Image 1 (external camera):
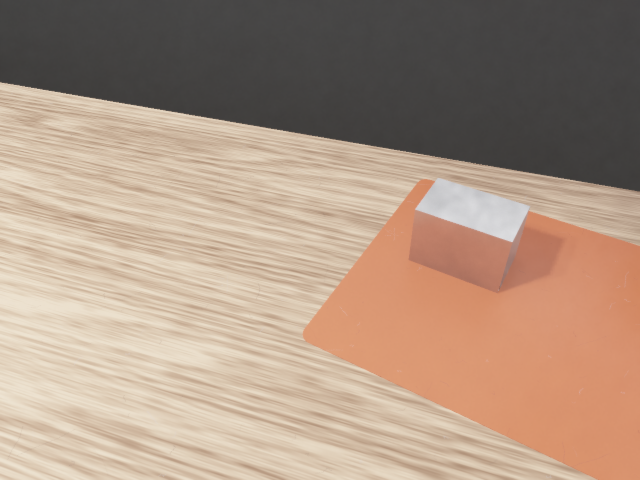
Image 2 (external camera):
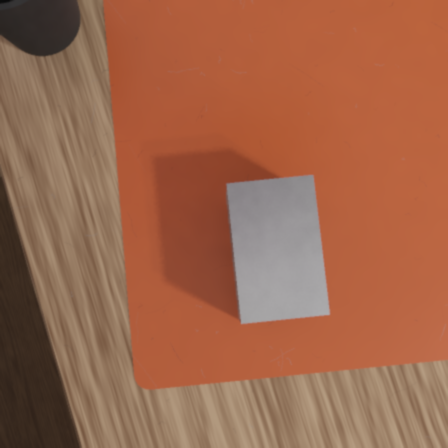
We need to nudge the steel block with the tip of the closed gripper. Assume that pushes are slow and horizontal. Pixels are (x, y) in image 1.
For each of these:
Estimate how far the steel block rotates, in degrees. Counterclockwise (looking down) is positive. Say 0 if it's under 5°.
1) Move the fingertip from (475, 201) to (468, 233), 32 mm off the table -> 0
